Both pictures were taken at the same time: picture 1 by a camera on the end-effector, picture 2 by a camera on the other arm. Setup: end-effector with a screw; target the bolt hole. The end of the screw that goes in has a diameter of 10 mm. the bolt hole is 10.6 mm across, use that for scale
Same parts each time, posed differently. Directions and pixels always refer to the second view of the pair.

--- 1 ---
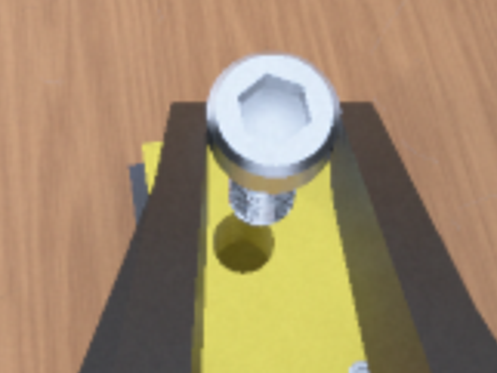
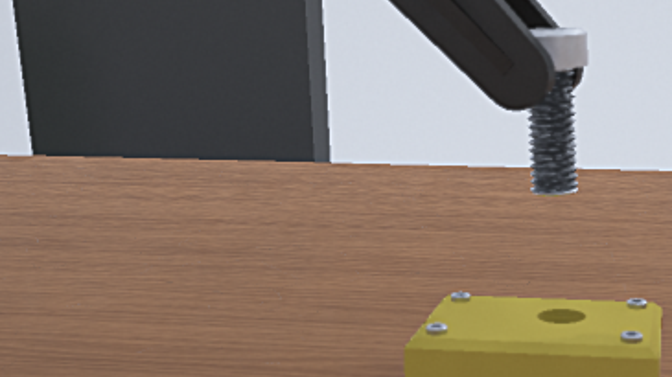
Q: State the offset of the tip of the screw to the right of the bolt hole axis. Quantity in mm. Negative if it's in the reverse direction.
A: -1.6

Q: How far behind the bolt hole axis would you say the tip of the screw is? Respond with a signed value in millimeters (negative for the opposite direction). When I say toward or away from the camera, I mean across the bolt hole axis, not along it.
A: -1.8

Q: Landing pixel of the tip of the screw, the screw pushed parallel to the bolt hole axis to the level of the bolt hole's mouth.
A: [554, 318]

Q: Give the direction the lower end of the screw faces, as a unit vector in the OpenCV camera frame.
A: [0.04, 0.96, 0.27]

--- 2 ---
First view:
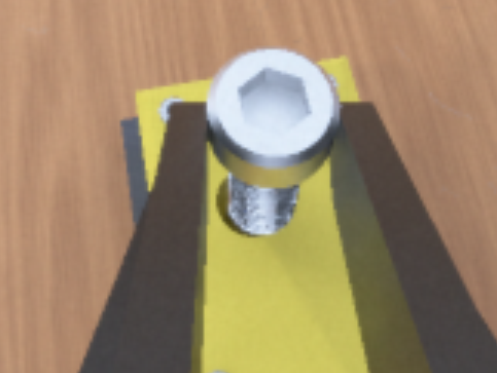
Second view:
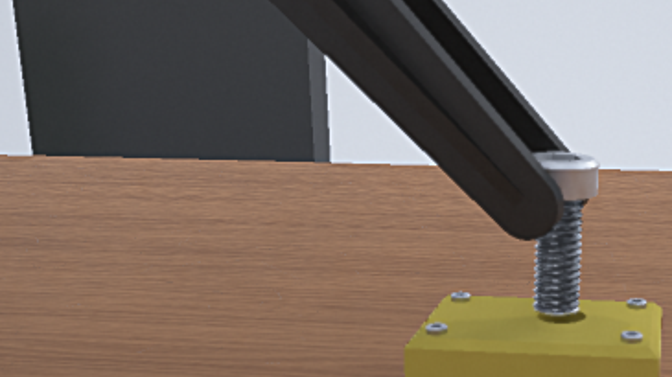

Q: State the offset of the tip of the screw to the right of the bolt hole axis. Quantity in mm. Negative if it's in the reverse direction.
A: -1.2

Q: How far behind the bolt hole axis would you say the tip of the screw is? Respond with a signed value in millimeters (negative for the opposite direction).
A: -1.0

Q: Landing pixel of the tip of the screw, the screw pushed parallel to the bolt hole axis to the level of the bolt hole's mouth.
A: [556, 317]

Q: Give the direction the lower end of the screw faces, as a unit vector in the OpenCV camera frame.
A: [-0.03, 0.96, 0.29]

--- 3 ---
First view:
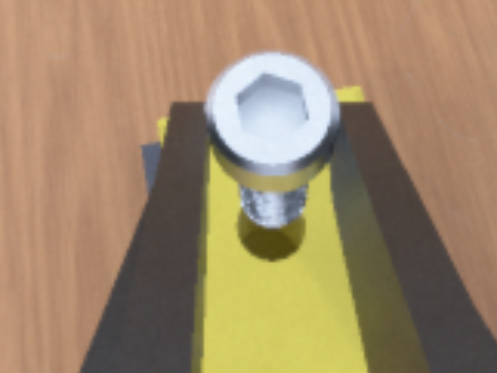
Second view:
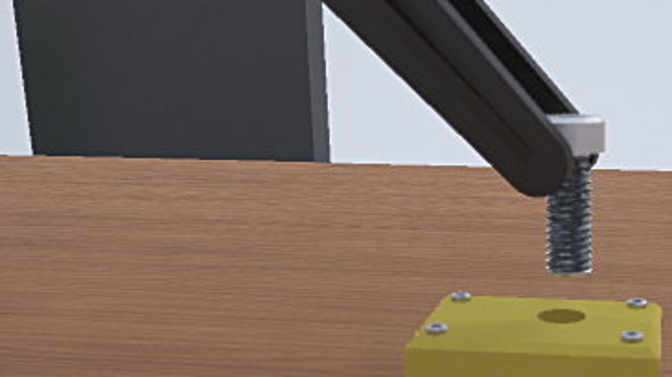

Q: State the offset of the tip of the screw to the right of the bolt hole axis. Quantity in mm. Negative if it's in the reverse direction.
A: 1.5

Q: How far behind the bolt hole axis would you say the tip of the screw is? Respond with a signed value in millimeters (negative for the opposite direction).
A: -0.4

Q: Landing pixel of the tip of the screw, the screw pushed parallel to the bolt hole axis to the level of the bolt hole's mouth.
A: [568, 316]

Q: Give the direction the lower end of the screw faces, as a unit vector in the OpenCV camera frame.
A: [0.01, 0.98, 0.21]

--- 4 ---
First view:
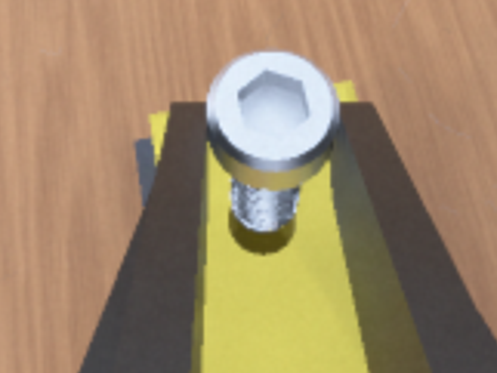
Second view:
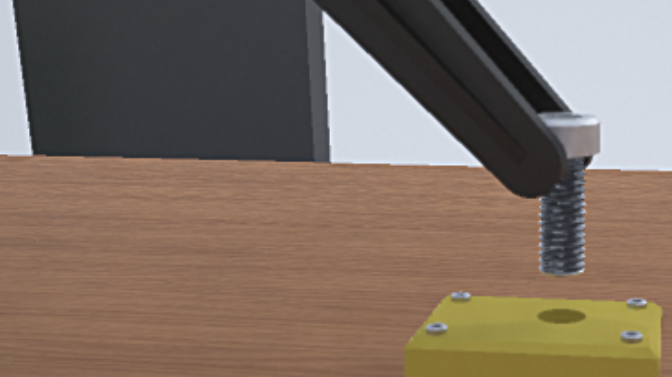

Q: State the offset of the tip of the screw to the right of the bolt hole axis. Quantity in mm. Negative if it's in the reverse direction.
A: 0.0

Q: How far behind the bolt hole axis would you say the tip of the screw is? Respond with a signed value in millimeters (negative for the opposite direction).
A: 0.0

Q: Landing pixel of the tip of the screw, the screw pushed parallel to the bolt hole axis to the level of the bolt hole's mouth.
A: [561, 316]

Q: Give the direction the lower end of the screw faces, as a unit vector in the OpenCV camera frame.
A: [0.00, 0.96, 0.27]

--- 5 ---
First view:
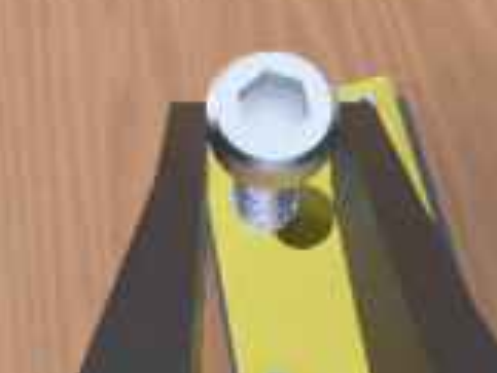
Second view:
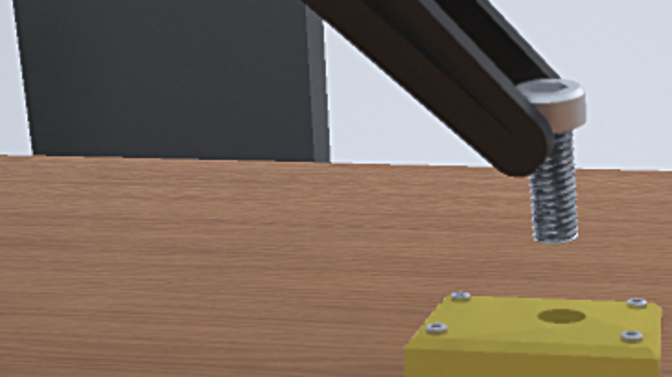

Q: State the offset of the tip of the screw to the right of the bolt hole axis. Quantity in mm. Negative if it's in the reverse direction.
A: -1.3

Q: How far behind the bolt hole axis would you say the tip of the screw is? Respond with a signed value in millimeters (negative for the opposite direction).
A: 4.3

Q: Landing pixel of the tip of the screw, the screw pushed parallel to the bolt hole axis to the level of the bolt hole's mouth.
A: [555, 310]

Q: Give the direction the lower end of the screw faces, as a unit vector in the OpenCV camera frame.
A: [0.06, 0.90, 0.43]
